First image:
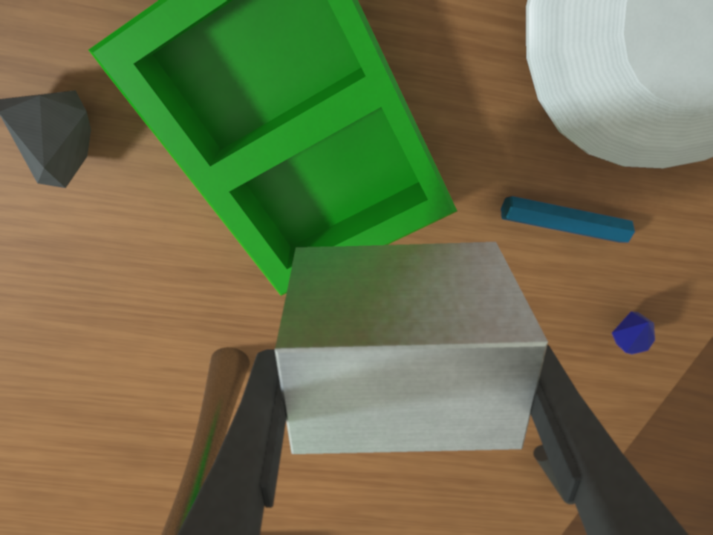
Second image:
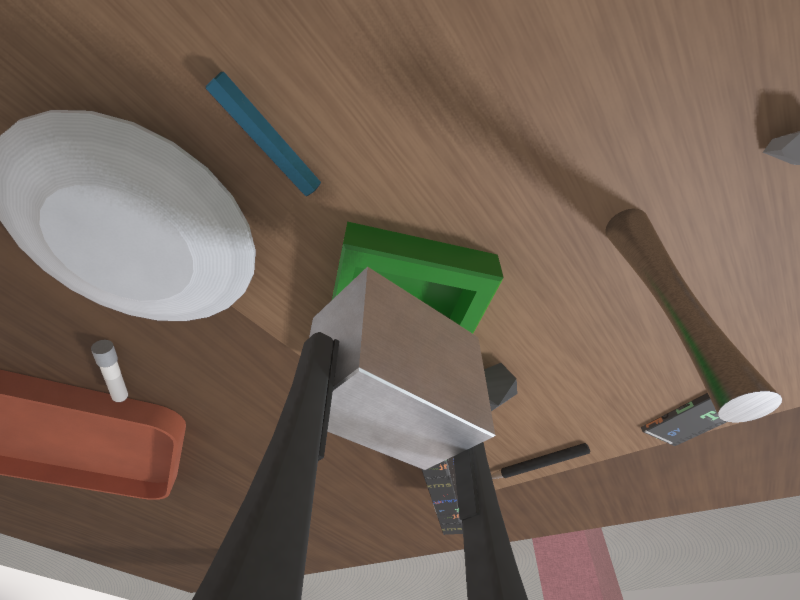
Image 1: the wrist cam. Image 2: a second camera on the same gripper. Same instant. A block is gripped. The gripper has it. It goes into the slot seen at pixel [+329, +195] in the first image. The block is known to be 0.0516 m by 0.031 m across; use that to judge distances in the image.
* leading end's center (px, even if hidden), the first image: x=394, y=292
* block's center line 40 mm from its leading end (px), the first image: x=408, y=404
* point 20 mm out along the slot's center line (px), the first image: x=328, y=224
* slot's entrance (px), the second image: x=407, y=306
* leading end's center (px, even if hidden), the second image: x=397, y=326
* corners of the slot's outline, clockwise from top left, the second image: x=355, y=266, x=477, y=291, x=452, y=340, x=342, y=320
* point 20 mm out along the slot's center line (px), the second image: x=407, y=339
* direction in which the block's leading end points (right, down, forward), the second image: [0.00, -0.70, 0.72]
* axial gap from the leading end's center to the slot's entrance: 34 mm
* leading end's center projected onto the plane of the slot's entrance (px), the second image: x=399, y=267
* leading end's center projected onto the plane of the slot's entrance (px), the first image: x=384, y=233
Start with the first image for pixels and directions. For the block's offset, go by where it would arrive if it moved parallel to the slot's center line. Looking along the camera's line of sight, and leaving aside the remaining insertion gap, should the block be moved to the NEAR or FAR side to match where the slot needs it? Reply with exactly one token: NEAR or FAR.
NEAR
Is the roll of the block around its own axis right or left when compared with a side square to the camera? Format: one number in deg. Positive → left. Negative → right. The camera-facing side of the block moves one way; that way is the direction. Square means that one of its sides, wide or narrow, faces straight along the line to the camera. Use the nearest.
-7
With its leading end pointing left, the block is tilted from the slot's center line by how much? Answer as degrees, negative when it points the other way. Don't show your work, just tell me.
-1
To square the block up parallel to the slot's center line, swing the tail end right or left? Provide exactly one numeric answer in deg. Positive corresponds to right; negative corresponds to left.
1
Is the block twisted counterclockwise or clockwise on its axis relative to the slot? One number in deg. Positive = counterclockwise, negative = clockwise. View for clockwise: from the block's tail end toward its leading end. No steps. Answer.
-27
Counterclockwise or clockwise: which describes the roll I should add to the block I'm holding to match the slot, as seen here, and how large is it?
Counterclockwise, 27°.
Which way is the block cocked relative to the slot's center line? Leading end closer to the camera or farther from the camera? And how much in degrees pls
farther, 1°
